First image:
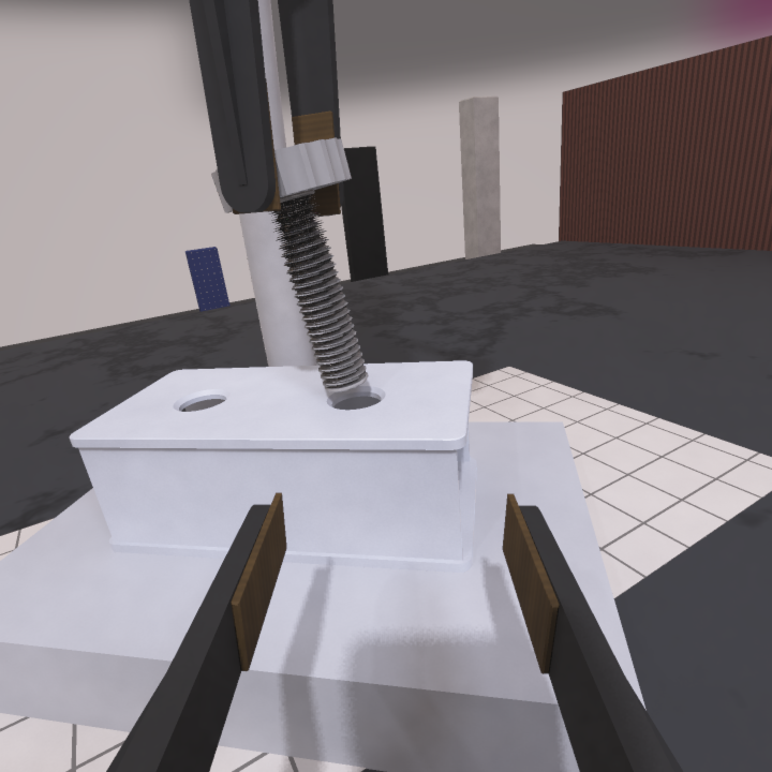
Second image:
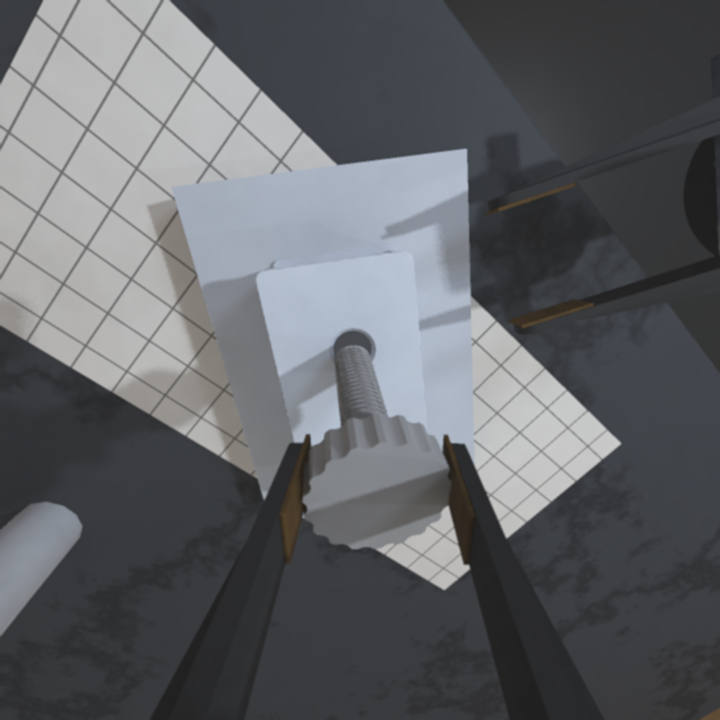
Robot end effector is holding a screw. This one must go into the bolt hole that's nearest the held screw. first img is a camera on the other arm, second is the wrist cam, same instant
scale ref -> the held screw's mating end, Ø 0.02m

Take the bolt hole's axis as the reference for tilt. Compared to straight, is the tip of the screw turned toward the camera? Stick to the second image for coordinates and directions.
Yes
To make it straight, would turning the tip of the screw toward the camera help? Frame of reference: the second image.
No
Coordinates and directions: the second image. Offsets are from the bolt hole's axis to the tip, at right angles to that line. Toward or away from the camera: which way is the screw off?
Away from the camera
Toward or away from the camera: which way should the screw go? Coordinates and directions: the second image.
Toward the camera
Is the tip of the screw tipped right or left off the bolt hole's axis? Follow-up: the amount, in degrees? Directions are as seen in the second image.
Left, 2 deg
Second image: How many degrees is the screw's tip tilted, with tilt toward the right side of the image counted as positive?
-2°
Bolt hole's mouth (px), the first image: (356, 397)
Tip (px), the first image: (346, 382)
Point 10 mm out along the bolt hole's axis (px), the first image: (353, 375)
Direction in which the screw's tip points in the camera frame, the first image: [0.25, 0.90, 0.37]
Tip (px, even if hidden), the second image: (352, 360)
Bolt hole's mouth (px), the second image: (352, 350)
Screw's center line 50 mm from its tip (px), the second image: (364, 420)
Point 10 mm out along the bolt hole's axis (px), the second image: (353, 356)
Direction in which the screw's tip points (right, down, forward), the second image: [-0.14, -0.48, 0.87]
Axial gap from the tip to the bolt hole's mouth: 6 mm
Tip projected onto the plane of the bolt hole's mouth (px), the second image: (352, 356)
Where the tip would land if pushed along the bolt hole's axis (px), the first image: (348, 396)
